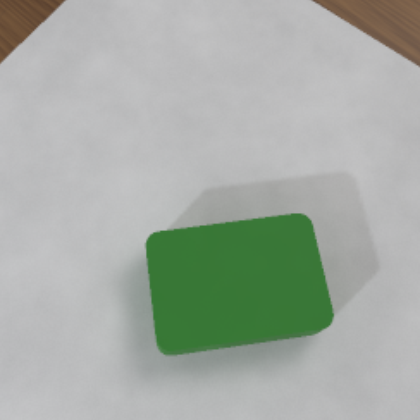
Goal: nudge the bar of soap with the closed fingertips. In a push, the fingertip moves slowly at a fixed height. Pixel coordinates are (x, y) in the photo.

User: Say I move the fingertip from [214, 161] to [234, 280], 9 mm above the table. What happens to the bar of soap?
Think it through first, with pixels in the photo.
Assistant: In the photo, it goes mostly down.
The center of mass is at [235, 283].
The push's line passes through the center of mass.
Pushing down, through the center of mass, slides it with almost no turn.
Answer: It slides along with almost no turn.
